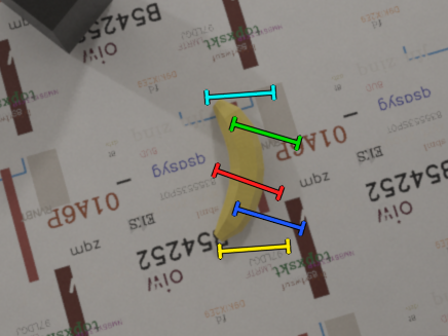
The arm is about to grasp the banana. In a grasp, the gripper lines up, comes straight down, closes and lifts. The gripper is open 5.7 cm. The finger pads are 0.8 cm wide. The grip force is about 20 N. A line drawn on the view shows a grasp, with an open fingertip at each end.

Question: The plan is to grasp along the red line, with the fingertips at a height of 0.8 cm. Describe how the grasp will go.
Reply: It's held firmly, and lifts cleanly.
